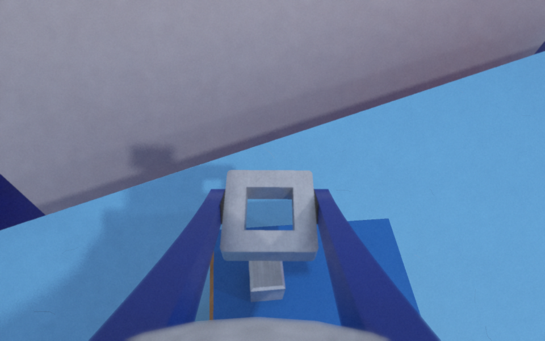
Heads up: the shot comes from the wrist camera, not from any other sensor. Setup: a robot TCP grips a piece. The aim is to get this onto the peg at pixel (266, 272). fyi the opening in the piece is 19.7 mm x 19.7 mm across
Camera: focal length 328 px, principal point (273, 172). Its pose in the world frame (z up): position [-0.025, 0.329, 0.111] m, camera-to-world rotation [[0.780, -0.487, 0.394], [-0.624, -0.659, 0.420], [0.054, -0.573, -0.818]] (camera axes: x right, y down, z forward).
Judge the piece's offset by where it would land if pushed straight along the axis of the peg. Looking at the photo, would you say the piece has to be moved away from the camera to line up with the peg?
No

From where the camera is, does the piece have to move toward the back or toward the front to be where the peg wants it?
front

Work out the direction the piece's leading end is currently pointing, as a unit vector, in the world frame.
[0.04, -0.02, -1.00]

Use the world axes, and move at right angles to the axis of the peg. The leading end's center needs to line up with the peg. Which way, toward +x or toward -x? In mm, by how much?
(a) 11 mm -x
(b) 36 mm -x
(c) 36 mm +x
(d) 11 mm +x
a

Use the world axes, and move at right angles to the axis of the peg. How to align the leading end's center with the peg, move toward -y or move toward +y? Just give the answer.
-y

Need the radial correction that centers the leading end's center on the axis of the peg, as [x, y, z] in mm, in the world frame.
[-11.5, -13.8, 0.0]

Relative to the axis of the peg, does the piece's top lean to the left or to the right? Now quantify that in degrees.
2° left

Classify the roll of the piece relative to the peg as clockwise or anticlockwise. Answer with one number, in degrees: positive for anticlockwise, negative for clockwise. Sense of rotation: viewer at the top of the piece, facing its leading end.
-6

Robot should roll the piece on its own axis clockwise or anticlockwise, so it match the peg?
anticlockwise

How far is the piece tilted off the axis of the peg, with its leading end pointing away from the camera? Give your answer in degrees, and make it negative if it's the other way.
1

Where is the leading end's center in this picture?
(269, 219)

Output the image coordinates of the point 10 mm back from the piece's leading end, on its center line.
(269, 208)

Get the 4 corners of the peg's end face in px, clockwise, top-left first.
(251, 259), (279, 257), (282, 285), (253, 287)

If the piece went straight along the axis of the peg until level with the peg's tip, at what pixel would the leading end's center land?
(268, 234)

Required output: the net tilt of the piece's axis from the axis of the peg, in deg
3
